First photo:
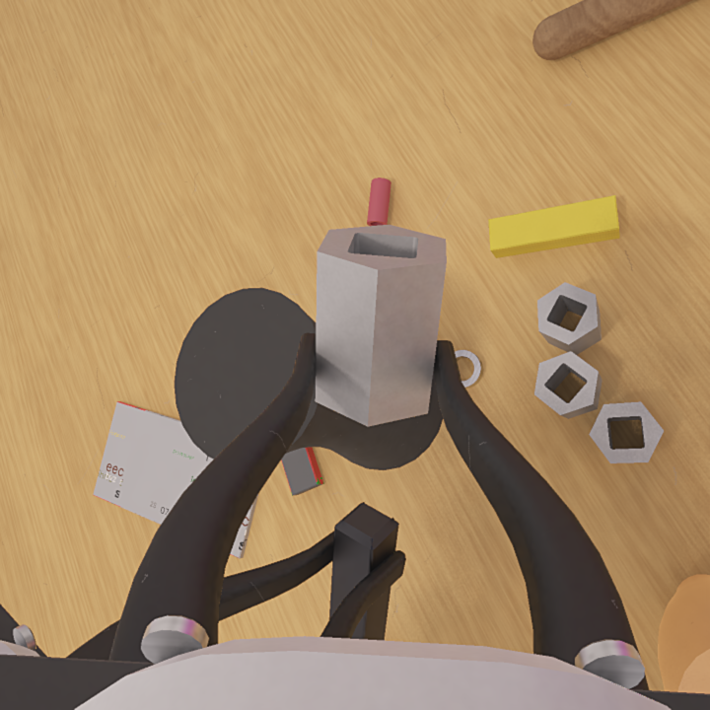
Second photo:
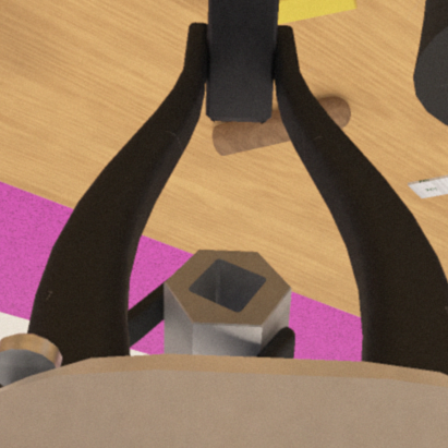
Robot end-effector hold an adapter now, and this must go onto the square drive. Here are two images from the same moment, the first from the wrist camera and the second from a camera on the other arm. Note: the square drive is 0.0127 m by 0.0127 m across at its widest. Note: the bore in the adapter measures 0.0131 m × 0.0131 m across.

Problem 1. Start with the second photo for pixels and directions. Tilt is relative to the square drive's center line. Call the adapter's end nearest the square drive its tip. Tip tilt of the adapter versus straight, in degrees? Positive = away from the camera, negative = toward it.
+1.7°

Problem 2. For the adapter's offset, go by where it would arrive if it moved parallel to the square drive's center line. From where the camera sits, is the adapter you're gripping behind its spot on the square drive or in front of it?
In front

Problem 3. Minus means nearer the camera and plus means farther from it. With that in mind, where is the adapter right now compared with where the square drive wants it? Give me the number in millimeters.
-3.0 mm
